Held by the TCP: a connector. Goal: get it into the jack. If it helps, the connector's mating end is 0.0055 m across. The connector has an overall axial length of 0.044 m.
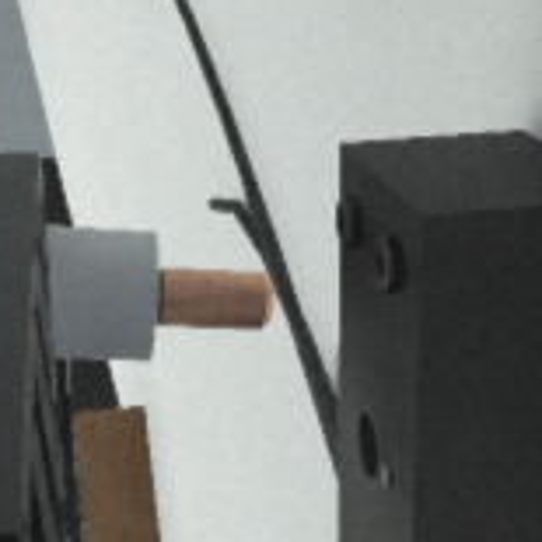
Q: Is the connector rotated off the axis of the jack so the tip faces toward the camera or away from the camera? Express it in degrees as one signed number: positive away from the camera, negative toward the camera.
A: -2
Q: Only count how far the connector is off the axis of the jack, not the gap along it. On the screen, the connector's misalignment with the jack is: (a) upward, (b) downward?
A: (a) upward
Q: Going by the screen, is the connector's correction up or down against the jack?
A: The correction is down on the screen.
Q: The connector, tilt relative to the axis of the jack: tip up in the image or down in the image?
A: Down
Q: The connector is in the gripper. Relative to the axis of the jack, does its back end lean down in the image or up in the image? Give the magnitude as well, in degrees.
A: 8° up
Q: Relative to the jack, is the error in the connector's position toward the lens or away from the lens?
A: Away from the lens
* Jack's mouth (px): (368,445)
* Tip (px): (270,301)
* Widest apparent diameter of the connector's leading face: 41 px
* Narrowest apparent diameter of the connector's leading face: 7 px
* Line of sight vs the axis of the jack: 74°
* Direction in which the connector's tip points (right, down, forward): [0.98, 0.05, 0.17]
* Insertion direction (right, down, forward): [0.97, -0.09, 0.21]
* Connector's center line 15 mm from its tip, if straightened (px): (109,317)
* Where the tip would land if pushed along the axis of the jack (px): (318,296)
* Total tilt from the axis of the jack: 8°
